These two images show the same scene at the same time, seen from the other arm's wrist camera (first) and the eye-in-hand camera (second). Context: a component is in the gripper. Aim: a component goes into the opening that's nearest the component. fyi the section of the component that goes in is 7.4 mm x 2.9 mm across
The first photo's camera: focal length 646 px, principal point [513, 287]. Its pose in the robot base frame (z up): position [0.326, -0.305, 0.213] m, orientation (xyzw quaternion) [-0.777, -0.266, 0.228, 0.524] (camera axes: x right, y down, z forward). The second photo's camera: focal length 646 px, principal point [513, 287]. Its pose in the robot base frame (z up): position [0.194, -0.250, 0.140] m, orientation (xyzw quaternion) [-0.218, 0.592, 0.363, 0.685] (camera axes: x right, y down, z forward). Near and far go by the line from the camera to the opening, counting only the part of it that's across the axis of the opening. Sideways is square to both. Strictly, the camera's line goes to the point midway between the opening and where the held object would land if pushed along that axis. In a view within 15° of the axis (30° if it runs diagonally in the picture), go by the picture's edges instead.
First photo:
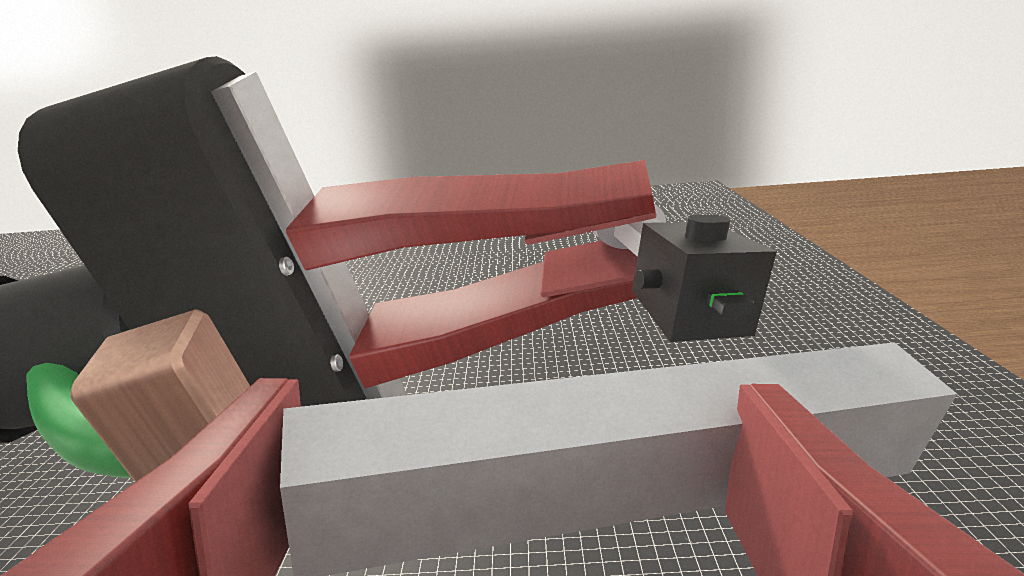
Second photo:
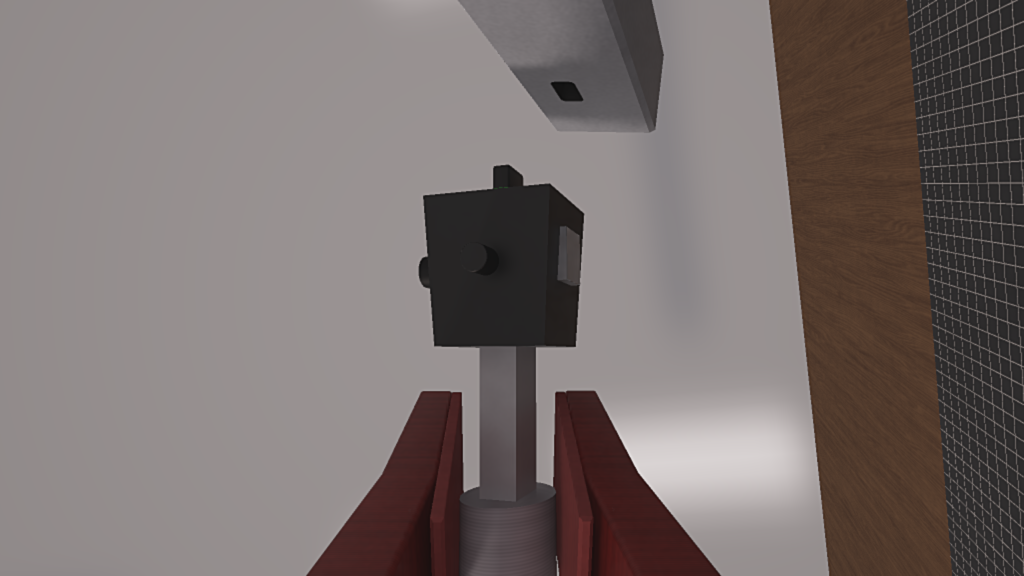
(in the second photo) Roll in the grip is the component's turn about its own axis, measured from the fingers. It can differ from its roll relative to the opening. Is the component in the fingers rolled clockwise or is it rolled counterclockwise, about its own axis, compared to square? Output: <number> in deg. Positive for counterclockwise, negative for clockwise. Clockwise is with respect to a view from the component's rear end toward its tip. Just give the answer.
21

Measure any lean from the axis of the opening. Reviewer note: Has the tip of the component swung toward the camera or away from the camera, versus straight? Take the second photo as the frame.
The tip has swung 2° away from the camera.

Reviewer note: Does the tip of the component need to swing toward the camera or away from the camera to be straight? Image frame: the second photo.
The tip needs to swing 2° toward the camera.

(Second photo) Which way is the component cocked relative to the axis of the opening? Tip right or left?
left

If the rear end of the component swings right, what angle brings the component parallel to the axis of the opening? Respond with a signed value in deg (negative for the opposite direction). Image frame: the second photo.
-7

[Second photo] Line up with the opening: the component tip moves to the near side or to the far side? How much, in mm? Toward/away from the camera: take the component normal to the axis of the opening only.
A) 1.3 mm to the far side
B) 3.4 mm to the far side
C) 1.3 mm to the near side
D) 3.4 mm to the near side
A

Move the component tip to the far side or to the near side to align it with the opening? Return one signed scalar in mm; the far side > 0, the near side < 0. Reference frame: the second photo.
1.3

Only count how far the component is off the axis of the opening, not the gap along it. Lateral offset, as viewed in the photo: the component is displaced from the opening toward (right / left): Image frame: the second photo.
Left

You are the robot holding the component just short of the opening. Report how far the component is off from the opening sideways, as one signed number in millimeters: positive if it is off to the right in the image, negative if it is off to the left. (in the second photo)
-8.1 mm

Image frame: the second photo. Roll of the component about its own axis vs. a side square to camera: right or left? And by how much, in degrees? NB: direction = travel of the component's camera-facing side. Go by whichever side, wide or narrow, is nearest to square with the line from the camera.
left, 20°
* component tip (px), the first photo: [738, 309]
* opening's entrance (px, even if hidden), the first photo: [786, 381]
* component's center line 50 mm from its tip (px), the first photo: [634, 227]
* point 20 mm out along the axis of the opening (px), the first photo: [731, 322]
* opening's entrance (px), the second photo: [567, 91]
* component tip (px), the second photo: [508, 171]
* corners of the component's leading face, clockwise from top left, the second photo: [492, 165], [509, 163], [524, 176], [508, 177]
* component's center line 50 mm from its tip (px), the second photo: [508, 481]
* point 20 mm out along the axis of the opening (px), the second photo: [553, 208]
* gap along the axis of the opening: 15.0 mm
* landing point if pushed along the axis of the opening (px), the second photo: [519, 83]
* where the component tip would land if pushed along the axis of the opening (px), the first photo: [781, 354]

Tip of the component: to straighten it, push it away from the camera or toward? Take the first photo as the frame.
Away

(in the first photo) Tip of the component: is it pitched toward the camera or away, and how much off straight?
Toward, 5°

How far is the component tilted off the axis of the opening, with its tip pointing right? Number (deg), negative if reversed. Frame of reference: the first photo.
5

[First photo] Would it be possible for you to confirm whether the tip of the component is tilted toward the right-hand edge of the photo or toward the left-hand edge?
It is tilted toward the right-hand edge.
